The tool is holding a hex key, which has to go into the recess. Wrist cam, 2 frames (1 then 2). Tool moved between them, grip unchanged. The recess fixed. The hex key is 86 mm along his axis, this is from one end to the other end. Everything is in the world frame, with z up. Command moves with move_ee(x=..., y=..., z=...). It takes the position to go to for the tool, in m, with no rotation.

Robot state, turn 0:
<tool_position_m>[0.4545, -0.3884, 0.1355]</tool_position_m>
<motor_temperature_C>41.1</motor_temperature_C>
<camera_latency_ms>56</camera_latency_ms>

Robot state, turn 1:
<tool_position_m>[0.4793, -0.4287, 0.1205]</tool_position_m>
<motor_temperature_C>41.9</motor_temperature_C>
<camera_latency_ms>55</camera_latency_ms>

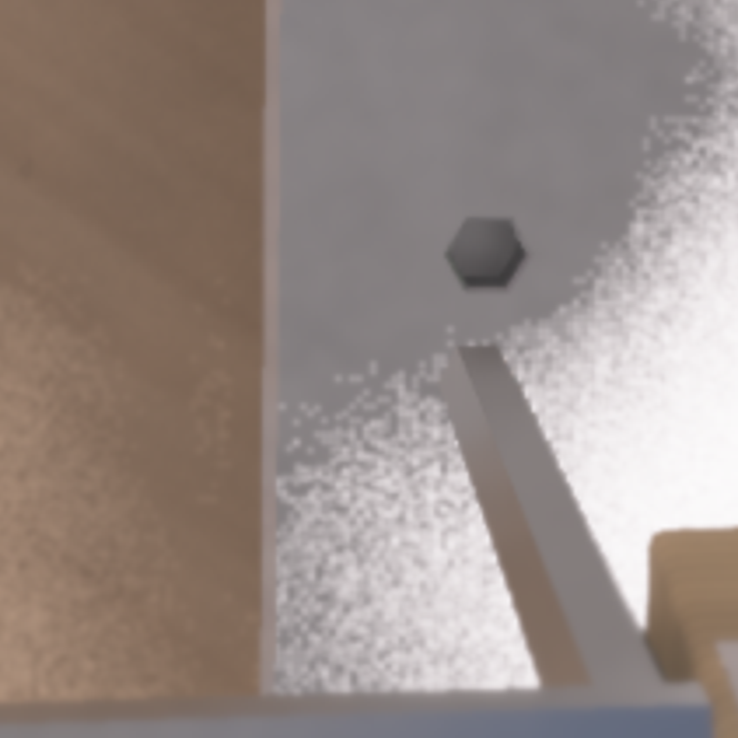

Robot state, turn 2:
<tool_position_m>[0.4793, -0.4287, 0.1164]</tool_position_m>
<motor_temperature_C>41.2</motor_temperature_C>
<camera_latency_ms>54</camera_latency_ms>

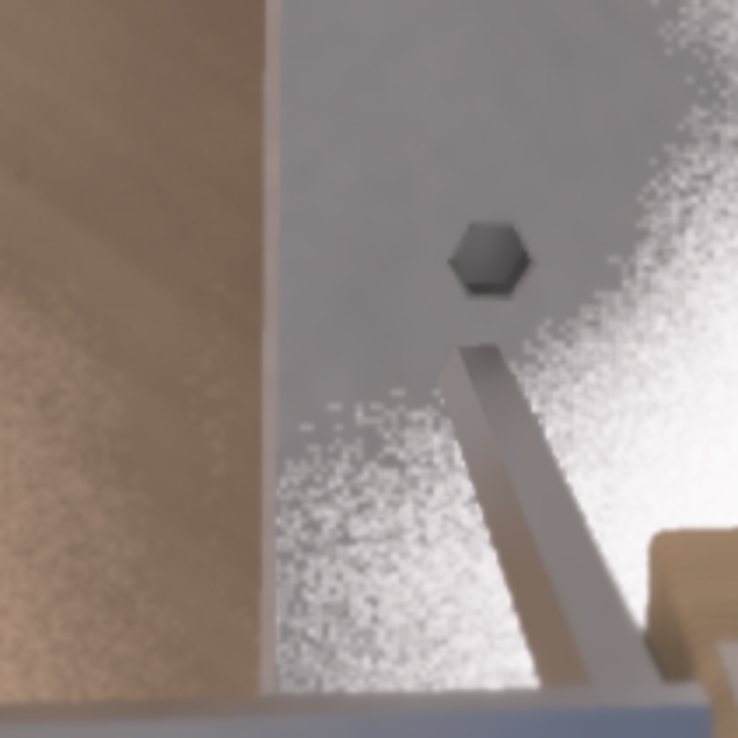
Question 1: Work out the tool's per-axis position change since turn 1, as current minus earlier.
[0.0000, 0.0000, -0.0041]
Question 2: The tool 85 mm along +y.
move_ee(x=0.4793, y=-0.3437, z=0.1164)
